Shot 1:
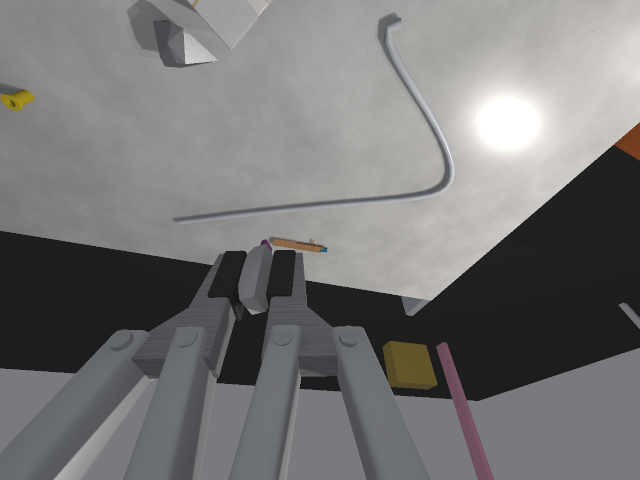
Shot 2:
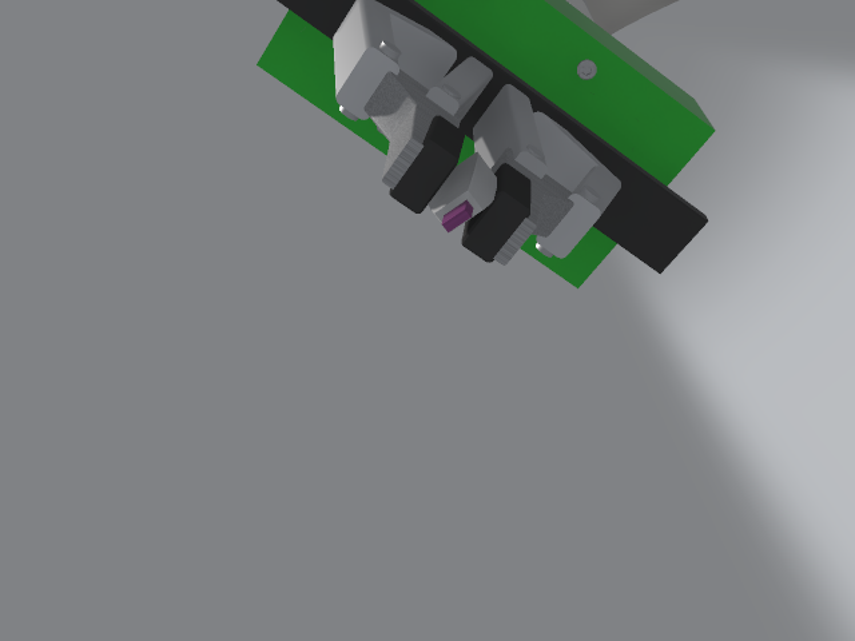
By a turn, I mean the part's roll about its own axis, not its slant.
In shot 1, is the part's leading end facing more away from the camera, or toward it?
Away
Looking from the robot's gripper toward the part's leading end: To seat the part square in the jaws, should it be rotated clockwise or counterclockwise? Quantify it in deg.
Clockwise, 18°
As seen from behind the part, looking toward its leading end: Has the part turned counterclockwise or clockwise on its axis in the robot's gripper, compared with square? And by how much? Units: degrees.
Counterclockwise, 18°
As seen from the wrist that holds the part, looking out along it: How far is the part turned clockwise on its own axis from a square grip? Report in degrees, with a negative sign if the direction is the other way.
-18
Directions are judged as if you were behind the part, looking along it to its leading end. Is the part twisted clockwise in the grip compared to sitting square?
No
